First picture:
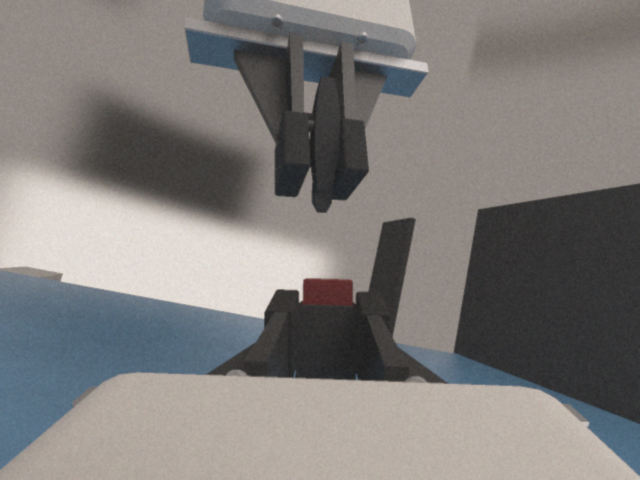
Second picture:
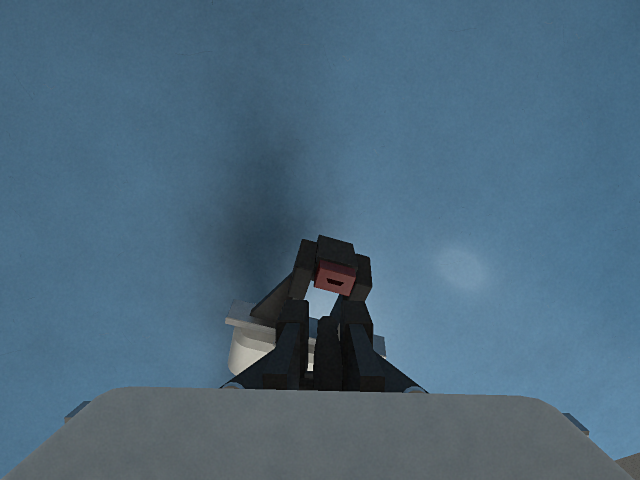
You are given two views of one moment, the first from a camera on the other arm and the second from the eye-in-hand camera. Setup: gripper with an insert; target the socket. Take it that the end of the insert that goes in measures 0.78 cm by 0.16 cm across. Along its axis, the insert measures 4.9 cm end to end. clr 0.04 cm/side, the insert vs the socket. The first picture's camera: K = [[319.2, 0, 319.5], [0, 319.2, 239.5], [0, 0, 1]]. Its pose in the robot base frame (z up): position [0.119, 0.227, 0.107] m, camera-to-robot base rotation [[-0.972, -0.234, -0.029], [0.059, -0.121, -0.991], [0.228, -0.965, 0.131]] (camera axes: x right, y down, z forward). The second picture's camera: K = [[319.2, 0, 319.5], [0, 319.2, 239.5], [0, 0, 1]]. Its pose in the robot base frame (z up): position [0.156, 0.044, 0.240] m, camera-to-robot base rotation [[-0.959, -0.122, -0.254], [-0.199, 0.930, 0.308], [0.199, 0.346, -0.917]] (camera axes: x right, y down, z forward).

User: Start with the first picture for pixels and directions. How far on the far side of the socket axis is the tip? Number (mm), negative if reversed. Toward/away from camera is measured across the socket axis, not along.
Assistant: -3.7
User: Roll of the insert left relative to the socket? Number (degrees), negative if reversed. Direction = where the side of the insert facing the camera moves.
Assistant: -16
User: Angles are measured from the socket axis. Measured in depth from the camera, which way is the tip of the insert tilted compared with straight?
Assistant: Away from the camera
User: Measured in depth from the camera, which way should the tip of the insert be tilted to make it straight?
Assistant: Toward the camera
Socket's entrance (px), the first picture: [327, 278]
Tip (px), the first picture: [321, 212]
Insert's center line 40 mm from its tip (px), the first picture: [325, 104]
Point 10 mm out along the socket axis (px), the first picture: [328, 252]
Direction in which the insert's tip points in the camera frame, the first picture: [-0.03, 1.00, -0.02]
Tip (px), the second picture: [327, 316]
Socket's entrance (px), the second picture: [334, 282]
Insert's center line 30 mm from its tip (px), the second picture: [327, 375]
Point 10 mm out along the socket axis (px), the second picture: [335, 293]
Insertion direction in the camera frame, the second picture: [0.01, -0.35, 0.94]
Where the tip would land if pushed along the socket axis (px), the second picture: [326, 287]
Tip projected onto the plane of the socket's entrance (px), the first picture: [320, 279]
